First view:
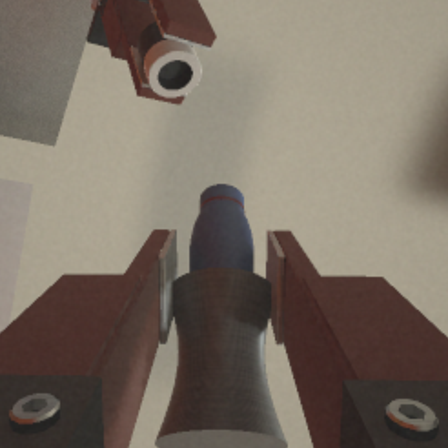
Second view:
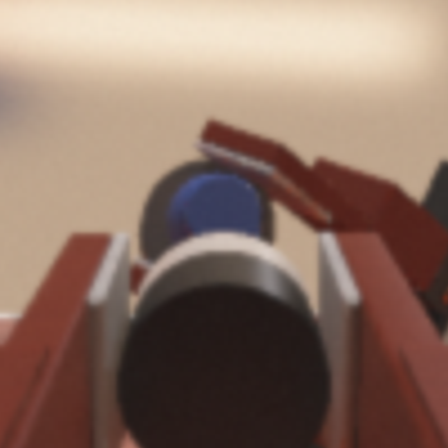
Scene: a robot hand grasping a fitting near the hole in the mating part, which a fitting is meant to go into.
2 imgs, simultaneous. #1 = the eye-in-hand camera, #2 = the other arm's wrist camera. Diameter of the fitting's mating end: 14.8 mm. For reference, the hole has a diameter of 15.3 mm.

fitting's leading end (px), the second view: [223, 213]
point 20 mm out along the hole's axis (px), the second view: [223, 279]
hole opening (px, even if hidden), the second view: [223, 320]
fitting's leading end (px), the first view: [221, 197]
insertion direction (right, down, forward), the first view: [-0.28, -0.77, 0.58]
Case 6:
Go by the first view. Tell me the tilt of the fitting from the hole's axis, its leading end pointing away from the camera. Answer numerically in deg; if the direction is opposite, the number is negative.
7
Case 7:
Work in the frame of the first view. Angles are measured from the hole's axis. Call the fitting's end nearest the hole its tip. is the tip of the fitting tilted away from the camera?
yes
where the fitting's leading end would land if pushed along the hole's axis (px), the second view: [223, 320]
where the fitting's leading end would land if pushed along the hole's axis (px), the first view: [175, 75]
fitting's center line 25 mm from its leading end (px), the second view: [212, 222]
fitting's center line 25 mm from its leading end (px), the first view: [221, 261]
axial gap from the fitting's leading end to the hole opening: 67.6 mm
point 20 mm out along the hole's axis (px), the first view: [187, 106]
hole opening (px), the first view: [175, 75]
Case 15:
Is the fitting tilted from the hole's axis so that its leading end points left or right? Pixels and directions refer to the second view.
right
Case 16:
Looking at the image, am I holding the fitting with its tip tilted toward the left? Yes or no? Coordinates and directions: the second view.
No
